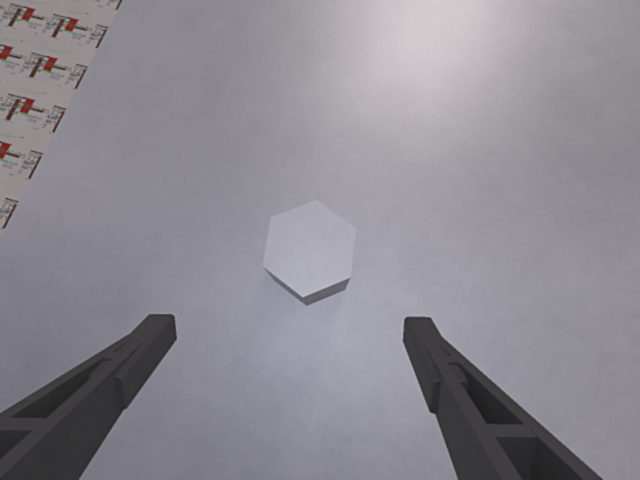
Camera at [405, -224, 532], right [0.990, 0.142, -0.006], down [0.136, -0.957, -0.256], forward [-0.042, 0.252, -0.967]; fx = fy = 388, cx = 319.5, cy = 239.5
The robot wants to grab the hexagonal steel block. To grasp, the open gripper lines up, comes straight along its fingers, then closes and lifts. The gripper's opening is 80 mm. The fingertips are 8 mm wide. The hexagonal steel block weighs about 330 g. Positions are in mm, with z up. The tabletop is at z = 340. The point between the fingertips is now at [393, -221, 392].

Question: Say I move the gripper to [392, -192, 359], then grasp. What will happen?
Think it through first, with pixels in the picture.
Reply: Open fingertips: [216, 264] and [393, 266]
Their height above the table: 19 mm
Way in: clear.
The fingers overlap it by 24 mm from their tips.
Width at the pads: 36 mm
Once gripped, the pads press on it head-on.
Weight: about 330 g
Center of mass: [311, 256]
The pads can hold that.
Answer: It's held firmly, and lifts cleanly.

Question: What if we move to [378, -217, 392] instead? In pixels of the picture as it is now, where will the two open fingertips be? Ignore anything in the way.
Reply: [138, 310] and [362, 312]

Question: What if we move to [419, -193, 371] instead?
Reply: [270, 269] and [461, 271]

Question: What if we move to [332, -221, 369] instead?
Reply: [54, 308] and [245, 310]

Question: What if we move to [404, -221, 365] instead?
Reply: [224, 333] and [415, 335]
